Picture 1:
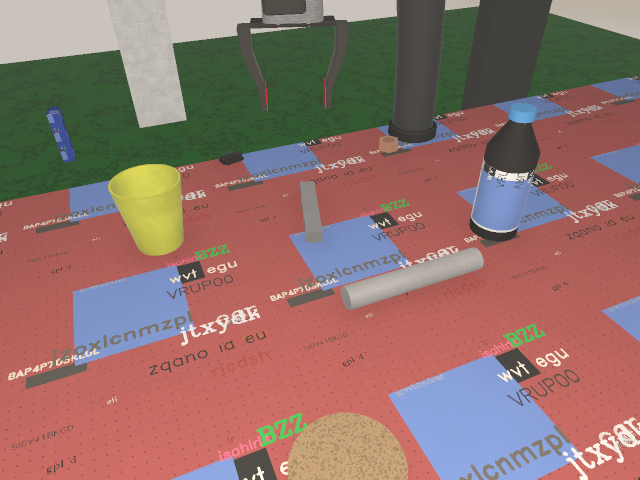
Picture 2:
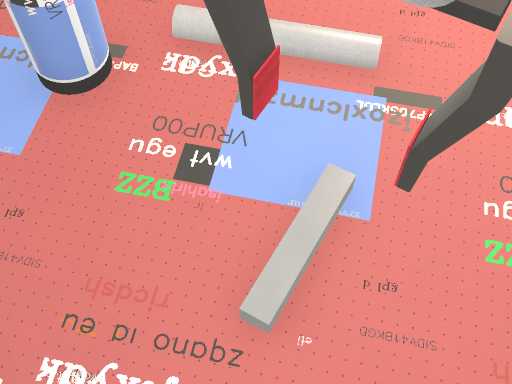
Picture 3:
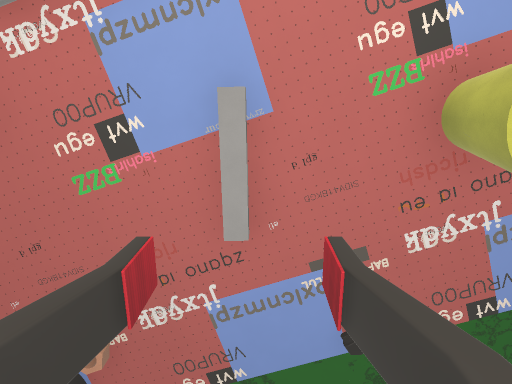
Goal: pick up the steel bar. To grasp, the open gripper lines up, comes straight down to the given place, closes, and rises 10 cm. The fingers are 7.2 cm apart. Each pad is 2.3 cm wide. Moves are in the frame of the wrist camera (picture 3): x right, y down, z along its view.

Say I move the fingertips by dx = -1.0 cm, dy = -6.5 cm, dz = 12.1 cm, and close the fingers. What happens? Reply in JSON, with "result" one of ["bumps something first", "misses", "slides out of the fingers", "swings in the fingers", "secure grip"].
{"result": "misses"}

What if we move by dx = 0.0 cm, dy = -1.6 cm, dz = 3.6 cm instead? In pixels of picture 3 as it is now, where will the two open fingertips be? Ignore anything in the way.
(176, 218) and (309, 218)

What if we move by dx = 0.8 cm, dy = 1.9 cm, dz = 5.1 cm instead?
(195, 275) and (319, 275)
